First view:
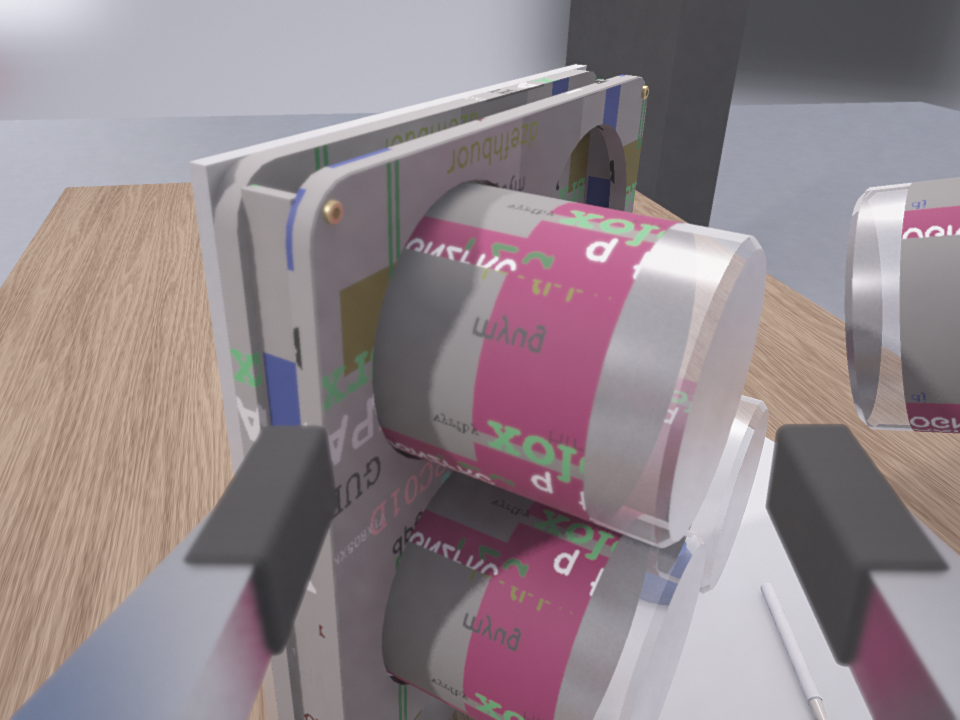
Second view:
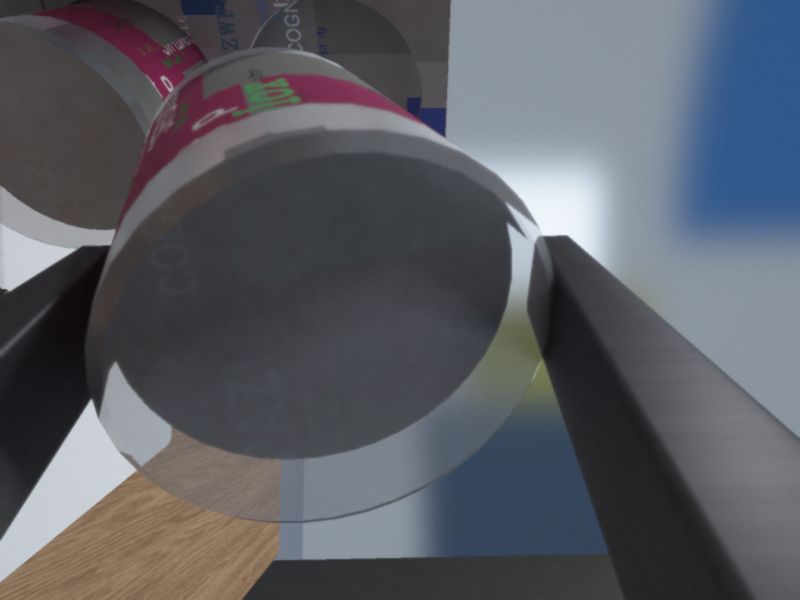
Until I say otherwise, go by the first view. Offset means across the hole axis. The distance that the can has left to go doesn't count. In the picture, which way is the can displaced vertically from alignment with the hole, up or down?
Down
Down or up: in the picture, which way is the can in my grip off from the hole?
down
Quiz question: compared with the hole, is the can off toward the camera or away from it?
Away from it
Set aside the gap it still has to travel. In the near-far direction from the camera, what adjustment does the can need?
Move it nearer the camera.
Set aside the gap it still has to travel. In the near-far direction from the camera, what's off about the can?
It's too far from the camera.
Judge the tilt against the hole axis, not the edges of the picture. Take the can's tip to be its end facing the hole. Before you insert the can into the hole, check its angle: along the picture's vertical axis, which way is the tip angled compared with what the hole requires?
Down
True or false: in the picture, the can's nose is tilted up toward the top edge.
False
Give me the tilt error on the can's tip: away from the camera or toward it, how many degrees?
Away from the camera, 7.9°
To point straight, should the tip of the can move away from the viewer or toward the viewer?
toward
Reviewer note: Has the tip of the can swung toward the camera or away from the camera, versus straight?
The tip has swung 7.9° away from the camera.
